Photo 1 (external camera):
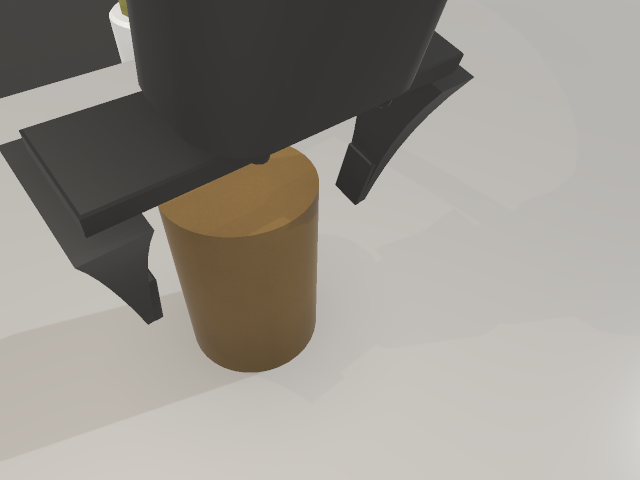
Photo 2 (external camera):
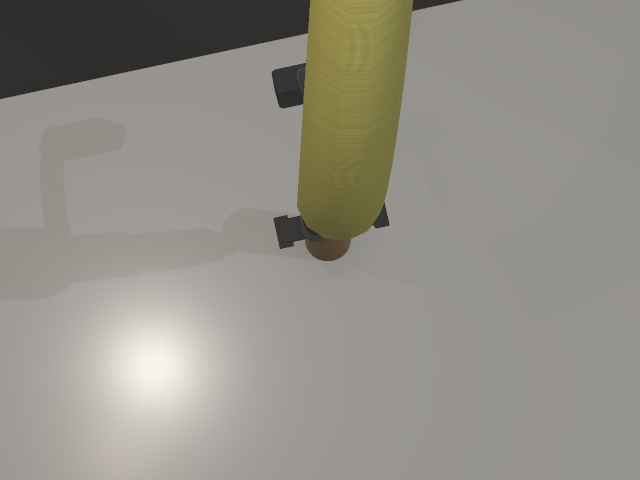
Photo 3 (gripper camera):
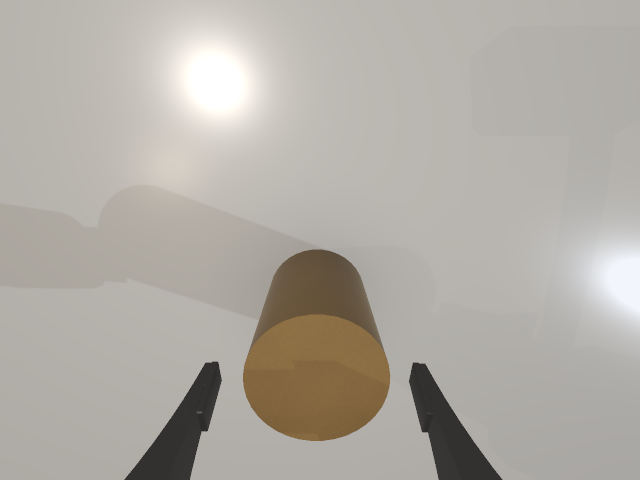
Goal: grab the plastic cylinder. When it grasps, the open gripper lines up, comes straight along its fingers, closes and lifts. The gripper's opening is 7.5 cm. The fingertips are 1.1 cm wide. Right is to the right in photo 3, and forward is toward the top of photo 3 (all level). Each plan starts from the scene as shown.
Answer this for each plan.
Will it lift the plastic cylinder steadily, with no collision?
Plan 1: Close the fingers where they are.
Yes
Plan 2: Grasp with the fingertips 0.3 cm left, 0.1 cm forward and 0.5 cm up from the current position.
Yes
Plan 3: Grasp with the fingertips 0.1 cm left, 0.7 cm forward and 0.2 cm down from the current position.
Yes
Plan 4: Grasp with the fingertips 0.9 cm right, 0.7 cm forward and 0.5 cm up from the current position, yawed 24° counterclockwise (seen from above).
Yes
